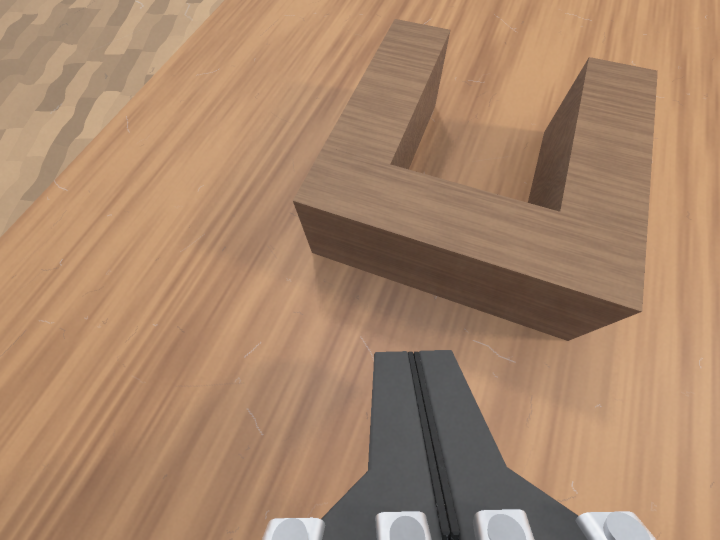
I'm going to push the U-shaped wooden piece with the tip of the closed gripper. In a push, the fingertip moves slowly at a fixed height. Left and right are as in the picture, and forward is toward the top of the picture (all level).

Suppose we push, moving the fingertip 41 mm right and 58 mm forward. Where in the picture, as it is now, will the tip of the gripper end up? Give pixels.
(533, 177)

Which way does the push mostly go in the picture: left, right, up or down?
up

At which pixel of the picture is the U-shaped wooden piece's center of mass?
(469, 182)

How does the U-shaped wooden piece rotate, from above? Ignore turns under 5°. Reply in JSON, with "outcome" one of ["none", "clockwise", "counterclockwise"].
{"outcome": "counterclockwise"}
